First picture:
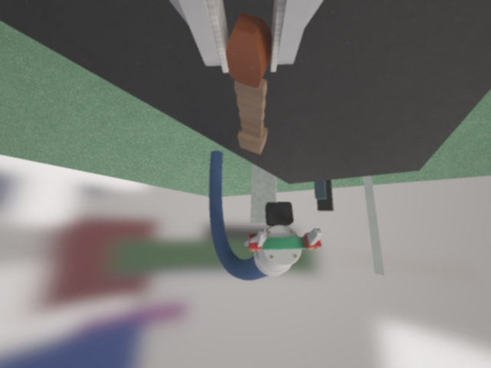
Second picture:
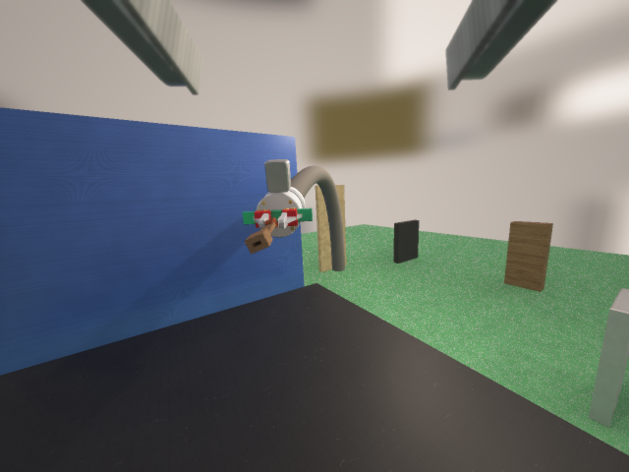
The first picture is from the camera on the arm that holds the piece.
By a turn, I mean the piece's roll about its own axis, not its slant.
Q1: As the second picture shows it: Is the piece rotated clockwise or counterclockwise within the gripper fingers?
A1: Counterclockwise
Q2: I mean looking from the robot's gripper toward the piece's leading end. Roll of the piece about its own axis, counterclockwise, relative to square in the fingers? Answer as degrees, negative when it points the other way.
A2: -20
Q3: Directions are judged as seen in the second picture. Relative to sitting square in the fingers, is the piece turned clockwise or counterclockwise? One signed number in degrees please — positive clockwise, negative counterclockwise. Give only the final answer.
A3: -20
